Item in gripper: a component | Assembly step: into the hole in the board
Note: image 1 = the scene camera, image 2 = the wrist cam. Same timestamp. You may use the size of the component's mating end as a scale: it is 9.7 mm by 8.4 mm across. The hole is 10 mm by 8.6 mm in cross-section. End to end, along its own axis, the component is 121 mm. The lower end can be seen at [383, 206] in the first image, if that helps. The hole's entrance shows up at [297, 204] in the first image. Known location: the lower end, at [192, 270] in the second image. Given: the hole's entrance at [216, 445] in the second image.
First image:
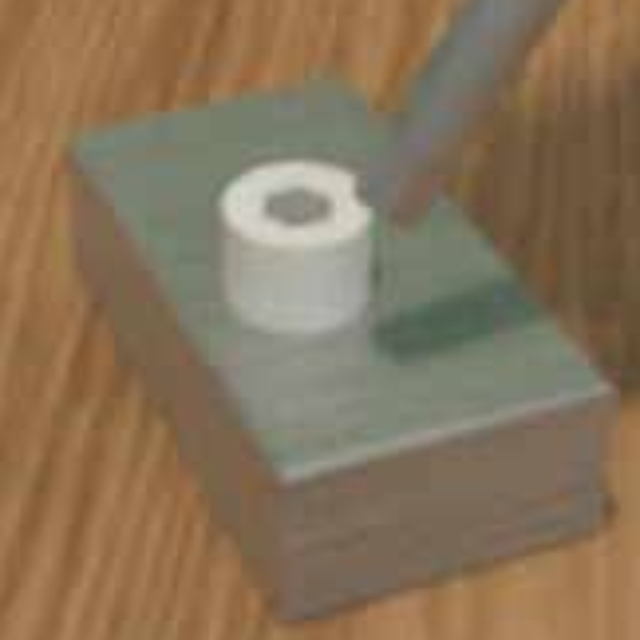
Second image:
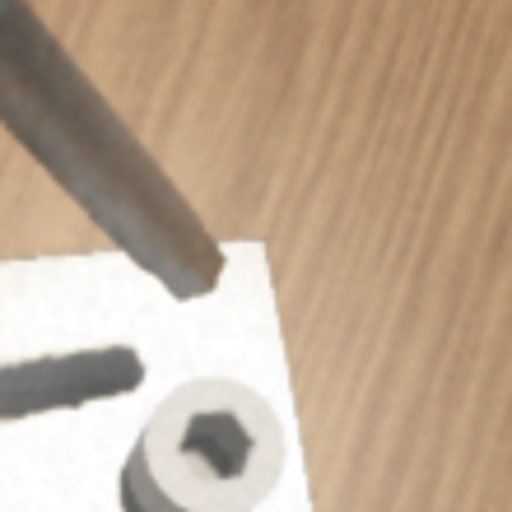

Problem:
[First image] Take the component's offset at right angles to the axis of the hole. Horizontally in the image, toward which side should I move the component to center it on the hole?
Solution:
The left.

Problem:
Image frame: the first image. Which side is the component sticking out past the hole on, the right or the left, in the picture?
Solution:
right

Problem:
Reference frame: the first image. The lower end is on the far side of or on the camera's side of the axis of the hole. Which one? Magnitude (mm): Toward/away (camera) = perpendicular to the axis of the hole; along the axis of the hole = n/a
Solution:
camera's side, 16.7 mm

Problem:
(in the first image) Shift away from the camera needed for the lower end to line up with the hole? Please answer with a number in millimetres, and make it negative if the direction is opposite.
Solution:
16.7
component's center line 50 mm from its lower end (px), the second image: [35, 89]
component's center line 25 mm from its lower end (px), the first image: [494, 32]
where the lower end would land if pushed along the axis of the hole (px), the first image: [380, 286]

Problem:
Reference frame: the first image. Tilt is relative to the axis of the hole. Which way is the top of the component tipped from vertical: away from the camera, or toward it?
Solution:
away

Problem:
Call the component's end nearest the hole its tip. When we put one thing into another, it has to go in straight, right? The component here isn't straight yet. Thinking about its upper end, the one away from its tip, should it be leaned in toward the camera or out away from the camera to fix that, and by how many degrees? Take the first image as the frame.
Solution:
In toward the camera, 7.1 degrees.
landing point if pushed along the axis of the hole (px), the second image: [175, 300]

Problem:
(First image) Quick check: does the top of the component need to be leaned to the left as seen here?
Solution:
Yes.

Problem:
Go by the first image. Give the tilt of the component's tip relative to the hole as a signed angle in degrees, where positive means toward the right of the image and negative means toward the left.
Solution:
-28.6°

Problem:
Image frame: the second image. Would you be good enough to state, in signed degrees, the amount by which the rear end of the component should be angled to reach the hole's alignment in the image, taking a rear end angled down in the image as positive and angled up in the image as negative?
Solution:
+3.0°
